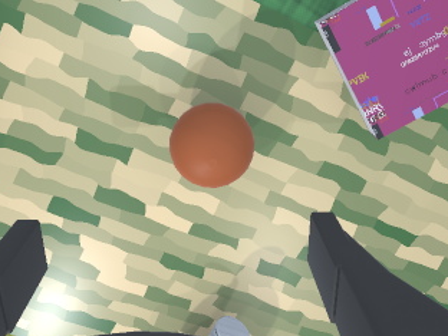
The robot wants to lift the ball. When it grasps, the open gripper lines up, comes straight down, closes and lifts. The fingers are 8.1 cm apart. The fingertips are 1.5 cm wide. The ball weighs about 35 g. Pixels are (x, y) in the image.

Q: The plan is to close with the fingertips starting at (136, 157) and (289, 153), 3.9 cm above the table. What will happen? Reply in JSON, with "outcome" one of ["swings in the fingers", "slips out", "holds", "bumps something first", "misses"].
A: {"outcome": "slips out"}
